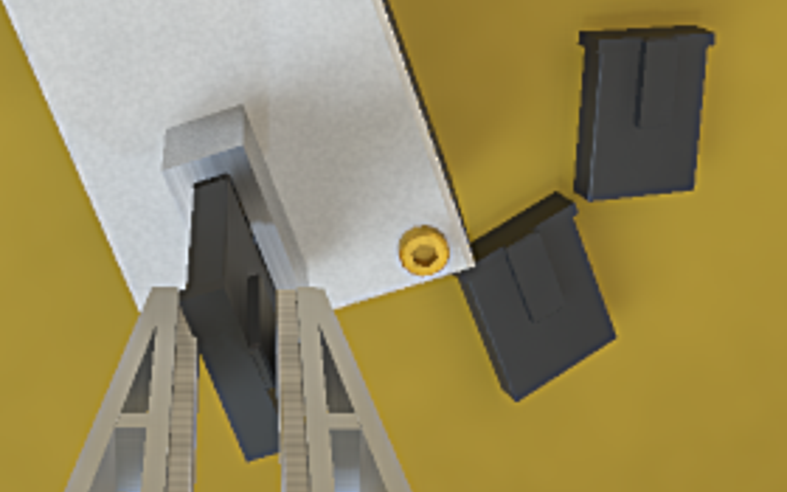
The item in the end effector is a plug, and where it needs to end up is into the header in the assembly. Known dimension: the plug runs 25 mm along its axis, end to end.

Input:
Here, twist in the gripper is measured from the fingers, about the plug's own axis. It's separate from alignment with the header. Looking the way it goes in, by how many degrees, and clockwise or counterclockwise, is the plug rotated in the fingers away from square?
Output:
It's rotated 20° counterclockwise away from square.
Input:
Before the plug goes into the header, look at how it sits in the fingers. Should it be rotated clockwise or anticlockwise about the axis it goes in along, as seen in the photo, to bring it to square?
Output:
It should be rotated clockwise.
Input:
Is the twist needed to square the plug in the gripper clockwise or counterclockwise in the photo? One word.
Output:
clockwise
